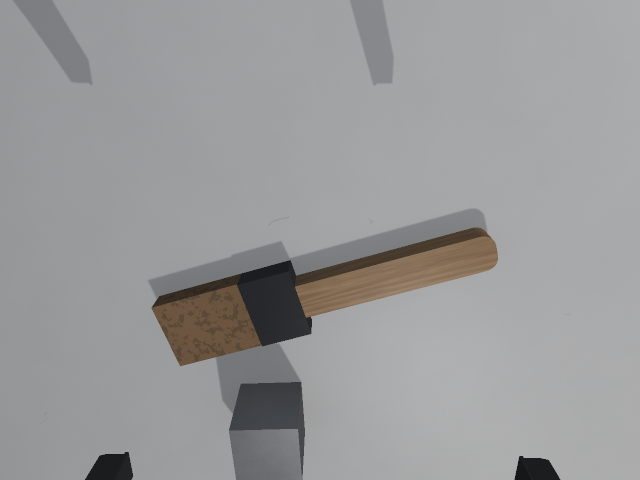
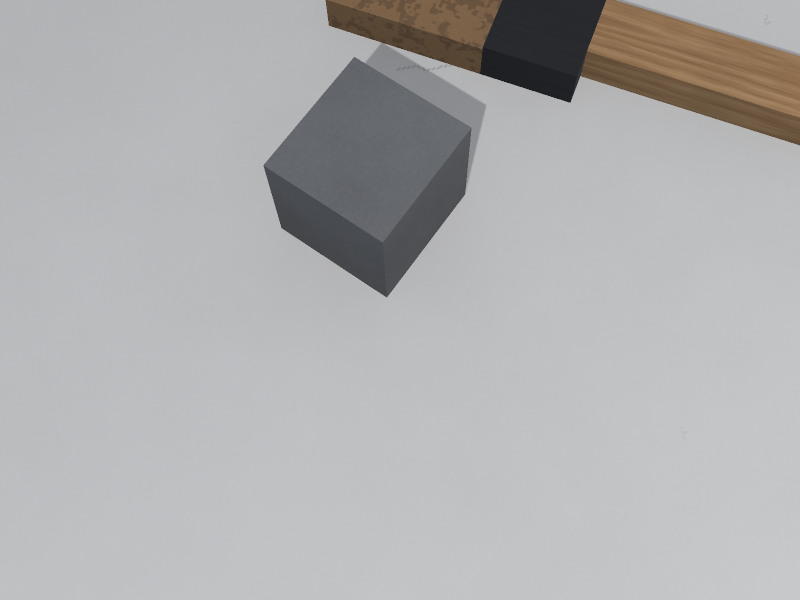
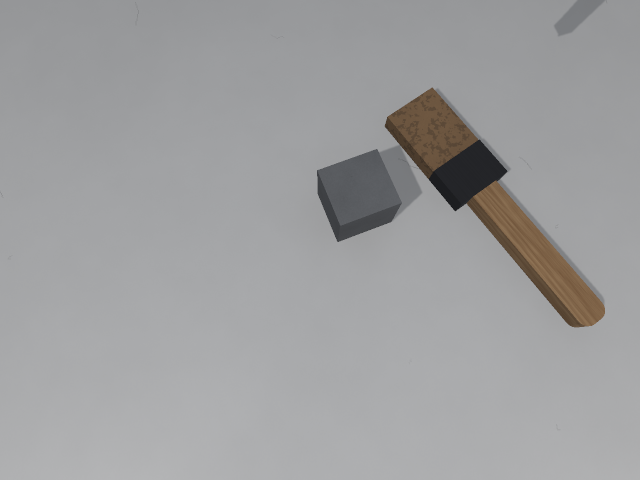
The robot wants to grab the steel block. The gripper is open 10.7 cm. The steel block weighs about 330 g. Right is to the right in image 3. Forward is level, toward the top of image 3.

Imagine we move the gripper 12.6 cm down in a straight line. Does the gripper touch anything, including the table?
Yes.
